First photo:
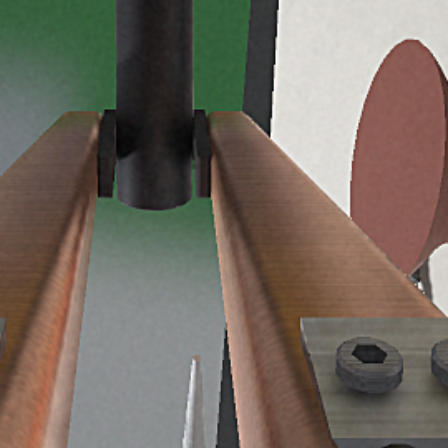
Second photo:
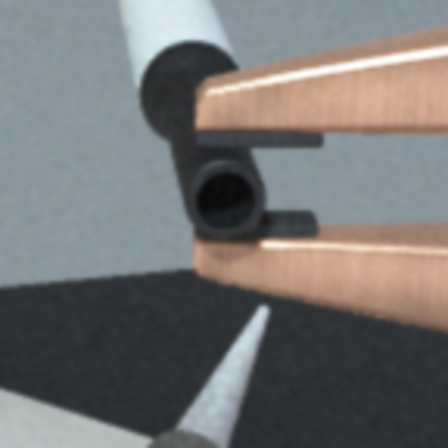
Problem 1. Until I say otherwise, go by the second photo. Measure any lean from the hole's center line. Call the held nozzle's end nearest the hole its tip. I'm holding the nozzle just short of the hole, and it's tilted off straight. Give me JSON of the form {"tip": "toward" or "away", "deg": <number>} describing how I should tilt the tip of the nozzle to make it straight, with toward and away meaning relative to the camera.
{"tip": "toward", "deg": 6}
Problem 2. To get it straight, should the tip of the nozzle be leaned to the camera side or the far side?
Lean it 6° to the camera side.
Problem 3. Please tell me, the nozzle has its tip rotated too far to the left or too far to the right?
Too far to the right.
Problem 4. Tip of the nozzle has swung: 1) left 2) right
2
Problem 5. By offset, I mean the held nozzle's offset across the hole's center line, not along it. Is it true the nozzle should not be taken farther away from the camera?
Yes
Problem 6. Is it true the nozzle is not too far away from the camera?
No
